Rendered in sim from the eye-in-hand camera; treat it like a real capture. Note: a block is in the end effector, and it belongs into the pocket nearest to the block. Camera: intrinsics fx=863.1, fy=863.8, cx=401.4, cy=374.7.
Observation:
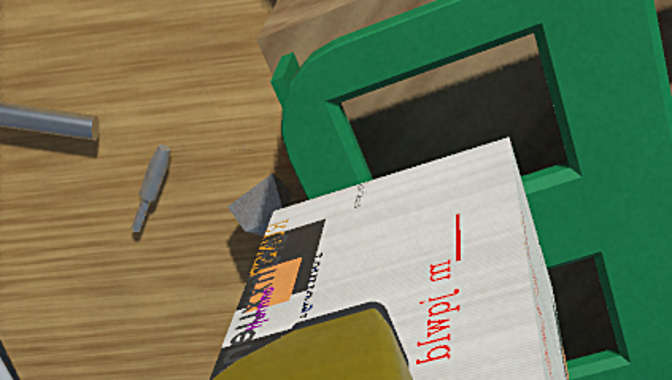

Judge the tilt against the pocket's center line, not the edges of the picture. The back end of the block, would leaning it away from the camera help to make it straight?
Yes

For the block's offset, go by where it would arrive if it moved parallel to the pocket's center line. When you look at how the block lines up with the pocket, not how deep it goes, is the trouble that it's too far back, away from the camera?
Yes

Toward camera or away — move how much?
1 mm toward the camera.

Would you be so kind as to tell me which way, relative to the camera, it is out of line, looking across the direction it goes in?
Away from the camera

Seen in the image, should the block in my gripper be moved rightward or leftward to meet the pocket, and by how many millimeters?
Rightward, 8 mm
